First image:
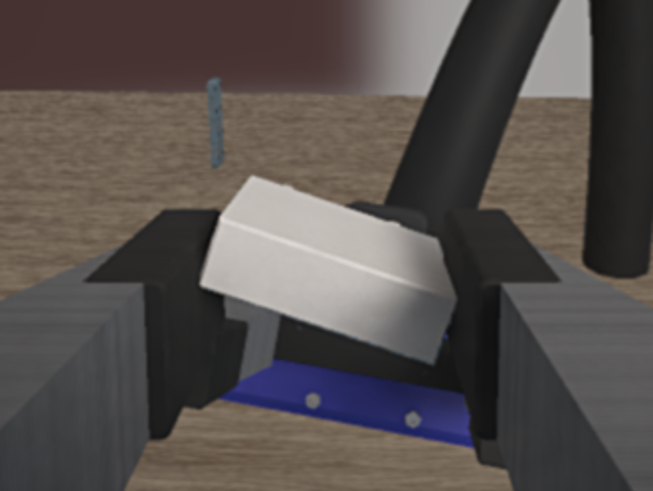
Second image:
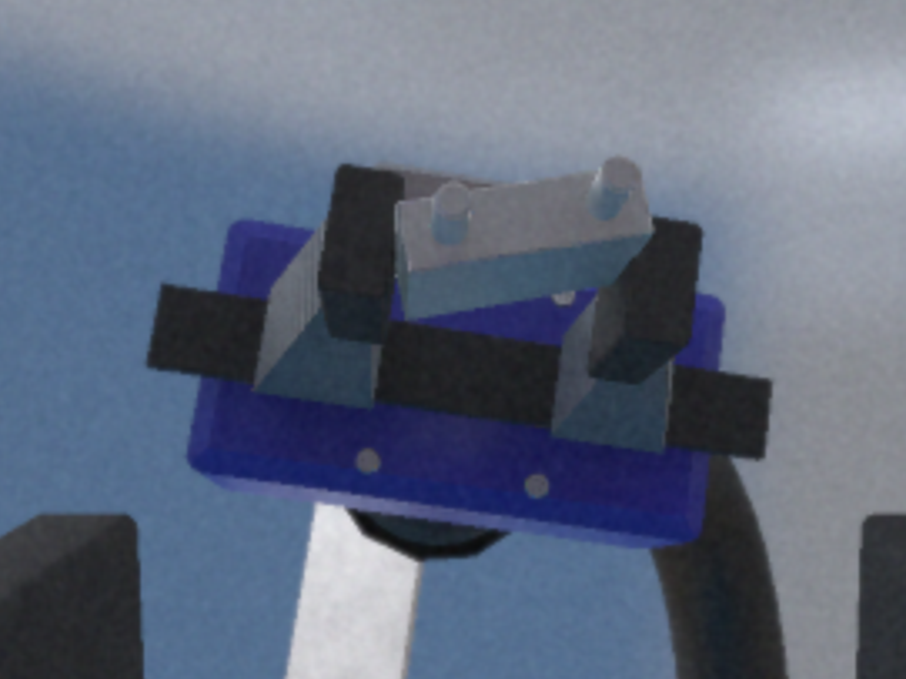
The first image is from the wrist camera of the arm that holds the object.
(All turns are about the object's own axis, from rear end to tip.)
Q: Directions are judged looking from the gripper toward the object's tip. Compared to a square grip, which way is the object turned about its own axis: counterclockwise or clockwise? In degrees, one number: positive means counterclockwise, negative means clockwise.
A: -19
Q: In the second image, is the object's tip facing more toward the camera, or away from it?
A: Toward
